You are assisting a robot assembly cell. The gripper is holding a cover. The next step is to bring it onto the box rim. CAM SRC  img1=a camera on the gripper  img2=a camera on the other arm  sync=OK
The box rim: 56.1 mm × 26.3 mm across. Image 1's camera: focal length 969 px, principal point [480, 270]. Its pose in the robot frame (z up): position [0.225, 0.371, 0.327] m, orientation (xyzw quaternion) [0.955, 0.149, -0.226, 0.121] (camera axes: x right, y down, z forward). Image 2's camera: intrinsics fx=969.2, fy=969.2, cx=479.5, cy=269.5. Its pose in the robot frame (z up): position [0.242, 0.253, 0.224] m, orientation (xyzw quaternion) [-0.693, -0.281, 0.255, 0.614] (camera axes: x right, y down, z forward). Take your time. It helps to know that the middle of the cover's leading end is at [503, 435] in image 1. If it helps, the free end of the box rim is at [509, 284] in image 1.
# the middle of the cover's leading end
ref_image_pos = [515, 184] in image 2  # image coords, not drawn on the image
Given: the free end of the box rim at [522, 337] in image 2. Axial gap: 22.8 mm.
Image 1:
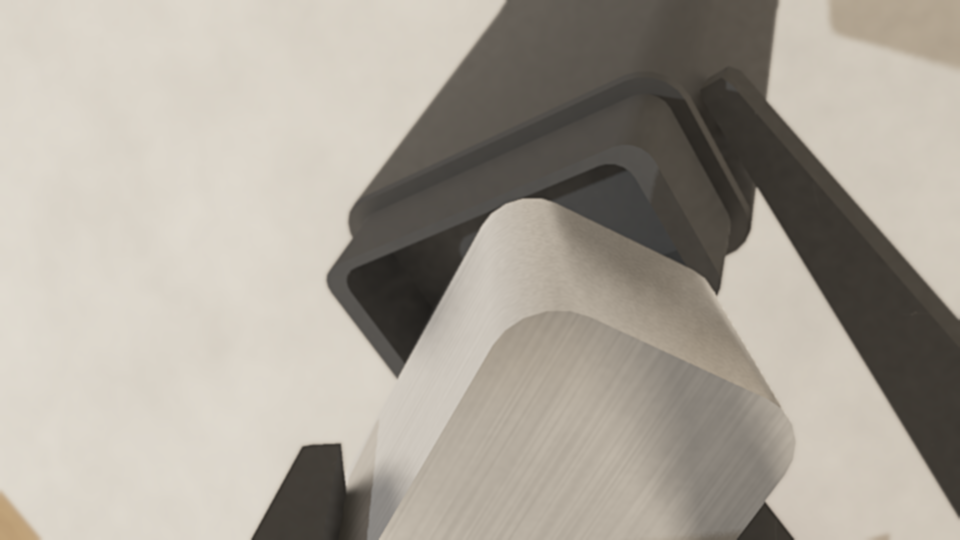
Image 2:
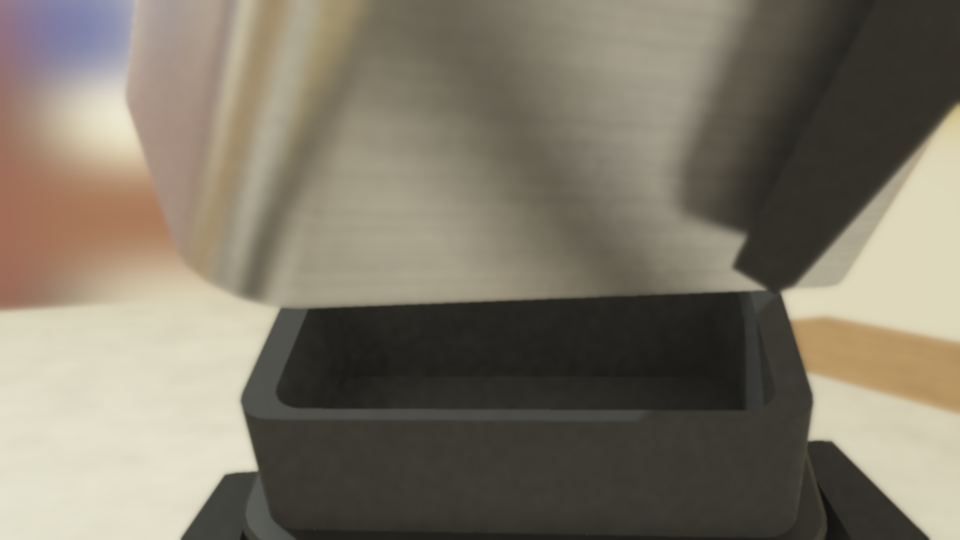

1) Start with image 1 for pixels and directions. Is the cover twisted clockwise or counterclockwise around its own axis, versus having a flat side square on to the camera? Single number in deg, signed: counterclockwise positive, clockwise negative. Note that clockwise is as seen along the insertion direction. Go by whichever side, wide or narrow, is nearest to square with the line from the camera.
-32
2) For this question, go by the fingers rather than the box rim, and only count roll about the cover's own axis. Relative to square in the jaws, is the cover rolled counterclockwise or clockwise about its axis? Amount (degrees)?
Clockwise, 29 degrees
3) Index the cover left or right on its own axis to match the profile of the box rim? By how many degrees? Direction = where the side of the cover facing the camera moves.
Right, 31 degrees
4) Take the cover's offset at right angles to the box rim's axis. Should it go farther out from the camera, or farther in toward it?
Farther in toward the camera, 5 mm.
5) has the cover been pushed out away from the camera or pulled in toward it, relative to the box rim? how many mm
pushed out away from the camera, 5 mm
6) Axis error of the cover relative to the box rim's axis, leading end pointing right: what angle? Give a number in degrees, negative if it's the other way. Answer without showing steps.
-14
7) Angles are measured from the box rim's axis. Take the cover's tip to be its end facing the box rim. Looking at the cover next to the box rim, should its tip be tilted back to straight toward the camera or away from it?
Its tip should be tilted back toward the camera.
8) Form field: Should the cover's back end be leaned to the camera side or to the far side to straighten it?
The back end should be leaned 17° to the far side.
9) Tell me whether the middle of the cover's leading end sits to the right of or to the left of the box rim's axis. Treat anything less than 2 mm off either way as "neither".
Right
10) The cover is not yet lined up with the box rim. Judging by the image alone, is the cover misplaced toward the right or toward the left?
Toward the right
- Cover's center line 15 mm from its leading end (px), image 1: [510, 508]
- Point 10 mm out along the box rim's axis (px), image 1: [490, 326]
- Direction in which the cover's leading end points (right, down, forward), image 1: [-0.03, -0.40, 0.92]
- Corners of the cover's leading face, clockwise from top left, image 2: [111, 66], [681, 115], [872, 288], [196, 315]
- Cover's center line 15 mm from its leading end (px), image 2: [577, 22]
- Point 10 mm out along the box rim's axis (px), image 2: [518, 257]
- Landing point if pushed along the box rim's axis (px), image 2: [526, 389]
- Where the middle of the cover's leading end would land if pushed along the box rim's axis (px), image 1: [544, 327]
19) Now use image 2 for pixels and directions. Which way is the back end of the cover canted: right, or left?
It's canted right.
